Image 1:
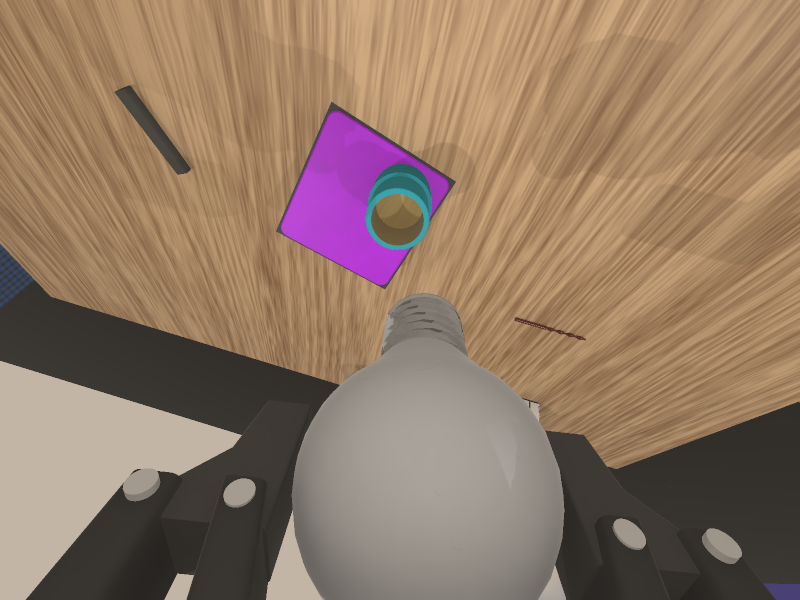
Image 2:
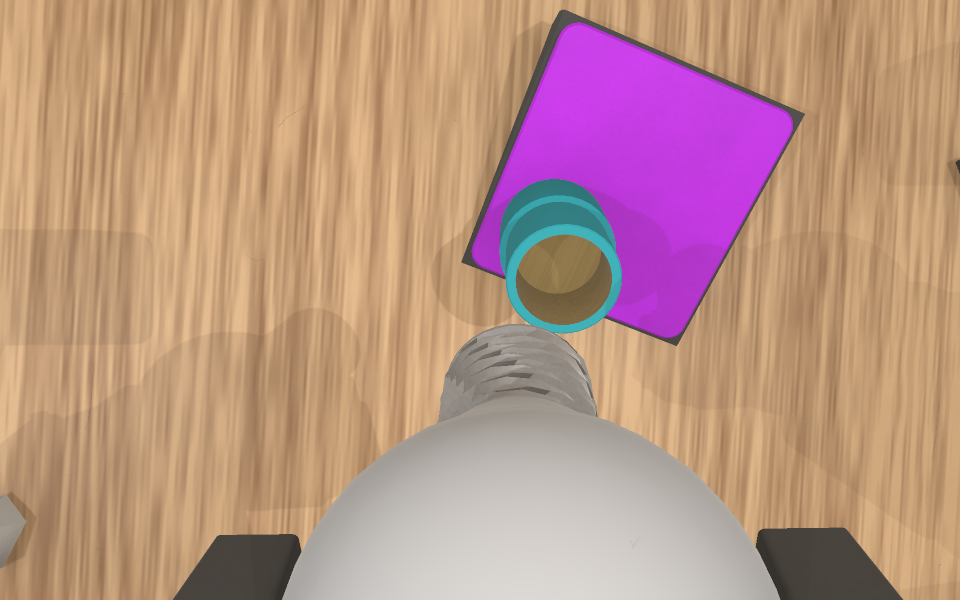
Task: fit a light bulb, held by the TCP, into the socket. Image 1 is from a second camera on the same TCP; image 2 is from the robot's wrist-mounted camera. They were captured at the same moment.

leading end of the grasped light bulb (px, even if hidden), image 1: (423, 324)
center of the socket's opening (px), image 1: (397, 220)
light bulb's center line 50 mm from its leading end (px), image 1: (424, 450)
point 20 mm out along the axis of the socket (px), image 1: (395, 234)
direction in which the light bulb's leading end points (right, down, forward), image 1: [0.05, -0.49, 0.87]
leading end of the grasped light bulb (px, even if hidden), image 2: (516, 386)
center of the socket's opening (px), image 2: (563, 280)
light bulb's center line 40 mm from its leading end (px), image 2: (523, 544)
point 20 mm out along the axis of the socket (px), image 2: (569, 306)
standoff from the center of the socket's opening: 78.4 mm
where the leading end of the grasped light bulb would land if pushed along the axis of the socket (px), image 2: (513, 253)
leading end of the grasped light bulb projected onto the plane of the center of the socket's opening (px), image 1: (422, 239)
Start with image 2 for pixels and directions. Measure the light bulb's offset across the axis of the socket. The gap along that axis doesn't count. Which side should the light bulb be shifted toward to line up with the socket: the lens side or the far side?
the far side
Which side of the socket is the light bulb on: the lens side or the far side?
the lens side
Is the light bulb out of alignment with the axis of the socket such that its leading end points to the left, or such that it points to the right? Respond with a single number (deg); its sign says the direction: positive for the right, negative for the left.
0
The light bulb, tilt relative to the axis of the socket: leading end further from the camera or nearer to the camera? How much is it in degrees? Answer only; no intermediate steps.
nearer, 1°
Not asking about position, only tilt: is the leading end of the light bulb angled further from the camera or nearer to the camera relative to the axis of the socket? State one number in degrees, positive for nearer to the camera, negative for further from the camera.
1
